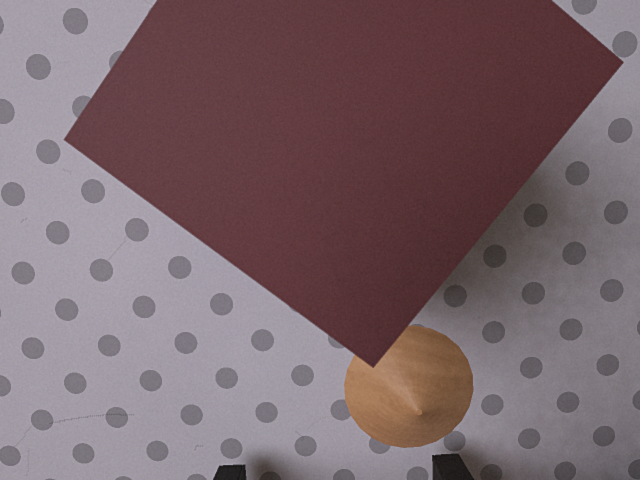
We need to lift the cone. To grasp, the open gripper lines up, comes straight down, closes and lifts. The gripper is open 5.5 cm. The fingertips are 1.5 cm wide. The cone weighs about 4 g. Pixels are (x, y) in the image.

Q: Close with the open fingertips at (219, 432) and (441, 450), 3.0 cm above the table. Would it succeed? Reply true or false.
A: false

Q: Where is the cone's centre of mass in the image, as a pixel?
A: (411, 393)
